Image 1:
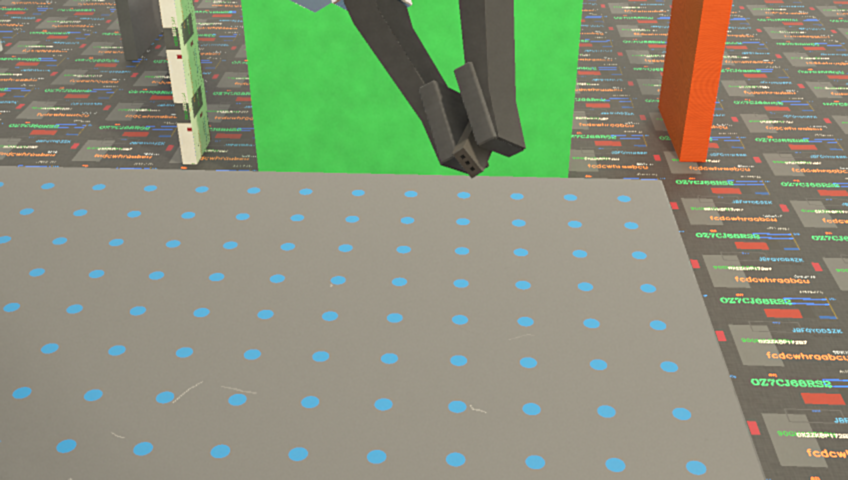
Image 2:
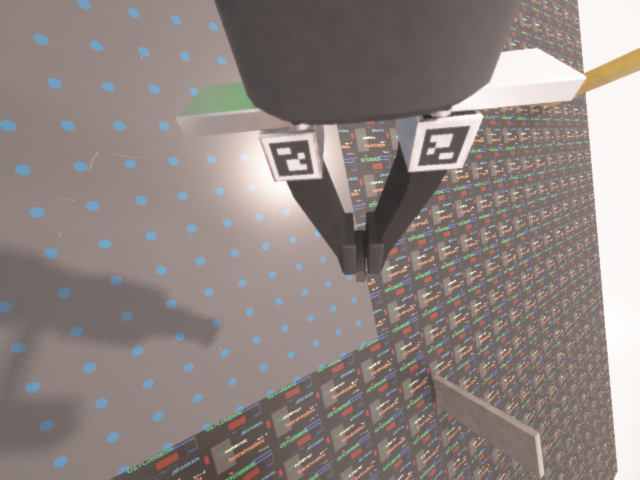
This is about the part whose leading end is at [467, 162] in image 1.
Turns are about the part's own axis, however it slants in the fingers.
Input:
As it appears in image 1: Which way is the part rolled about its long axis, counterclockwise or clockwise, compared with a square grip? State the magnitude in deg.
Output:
8° counterclockwise

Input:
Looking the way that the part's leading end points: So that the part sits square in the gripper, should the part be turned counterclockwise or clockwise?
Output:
Counterclockwise

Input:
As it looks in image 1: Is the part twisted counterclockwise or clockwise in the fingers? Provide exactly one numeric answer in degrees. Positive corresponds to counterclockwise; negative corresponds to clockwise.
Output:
+8

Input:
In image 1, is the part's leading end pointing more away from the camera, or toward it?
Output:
Toward

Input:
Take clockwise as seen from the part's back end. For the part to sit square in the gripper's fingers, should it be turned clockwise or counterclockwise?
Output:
Counterclockwise
